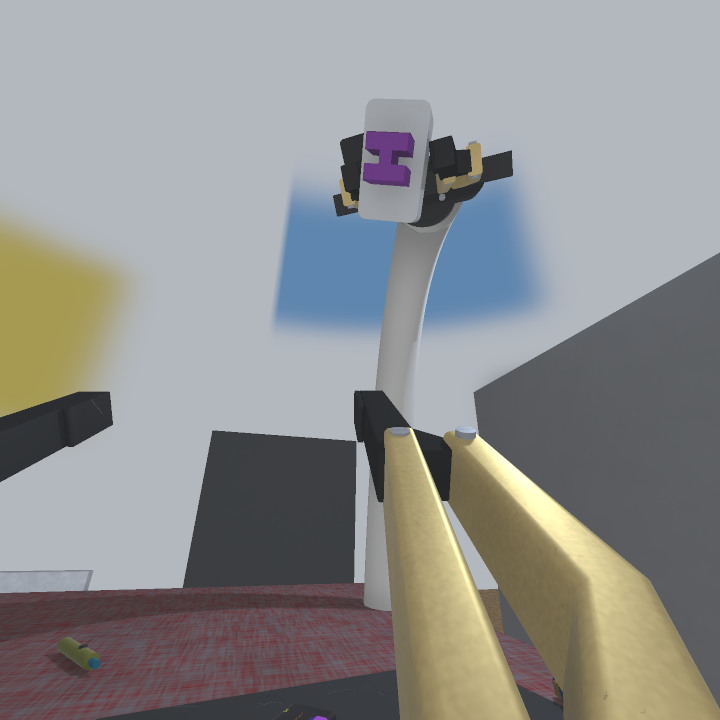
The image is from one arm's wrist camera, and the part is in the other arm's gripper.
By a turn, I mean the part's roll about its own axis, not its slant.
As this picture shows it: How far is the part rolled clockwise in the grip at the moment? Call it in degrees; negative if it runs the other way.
16
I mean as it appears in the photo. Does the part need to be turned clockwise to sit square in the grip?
no
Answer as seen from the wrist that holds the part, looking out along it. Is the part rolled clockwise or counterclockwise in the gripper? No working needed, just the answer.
counterclockwise
